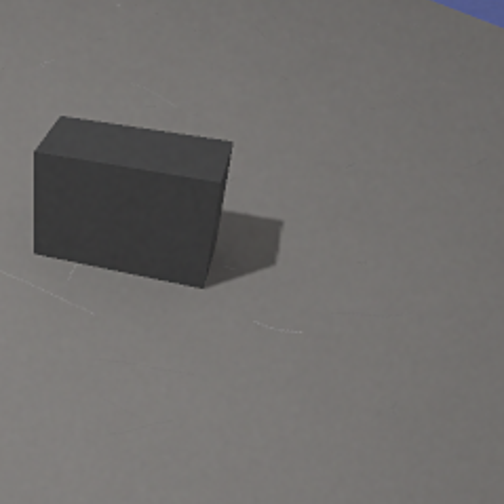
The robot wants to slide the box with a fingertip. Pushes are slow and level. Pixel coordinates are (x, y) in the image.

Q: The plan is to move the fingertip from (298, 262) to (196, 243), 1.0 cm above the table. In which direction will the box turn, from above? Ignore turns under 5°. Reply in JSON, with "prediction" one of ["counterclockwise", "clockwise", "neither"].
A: {"prediction": "neither"}
